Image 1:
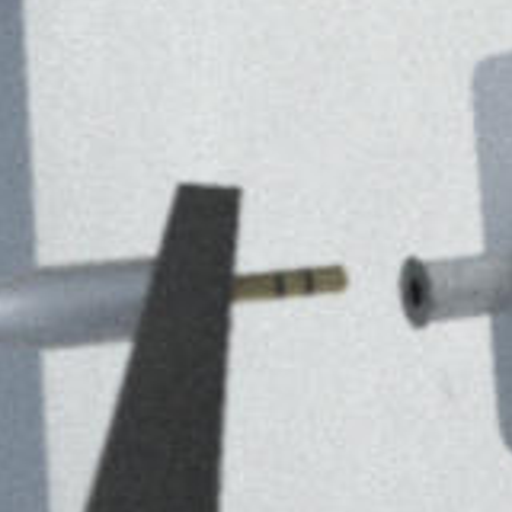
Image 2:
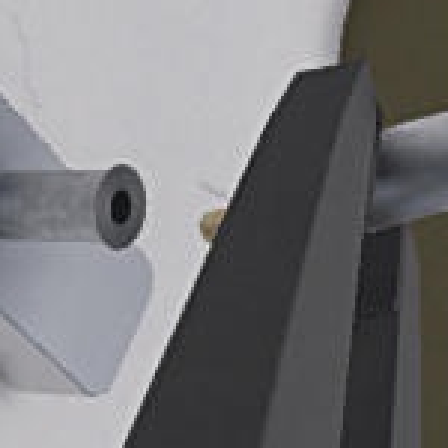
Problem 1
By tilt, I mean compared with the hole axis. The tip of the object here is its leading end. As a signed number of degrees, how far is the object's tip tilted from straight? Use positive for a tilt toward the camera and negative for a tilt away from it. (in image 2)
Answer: +10°

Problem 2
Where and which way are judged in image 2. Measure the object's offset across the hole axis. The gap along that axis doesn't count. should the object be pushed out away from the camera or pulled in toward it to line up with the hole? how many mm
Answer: pulled in toward the camera, 2 mm

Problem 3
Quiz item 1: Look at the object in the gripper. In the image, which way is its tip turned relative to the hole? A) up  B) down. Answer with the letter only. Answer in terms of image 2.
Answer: B

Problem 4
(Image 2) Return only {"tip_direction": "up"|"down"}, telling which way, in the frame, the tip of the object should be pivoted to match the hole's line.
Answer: {"tip_direction": "up"}

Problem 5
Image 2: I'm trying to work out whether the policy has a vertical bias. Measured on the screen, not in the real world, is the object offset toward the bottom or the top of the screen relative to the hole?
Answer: Bottom
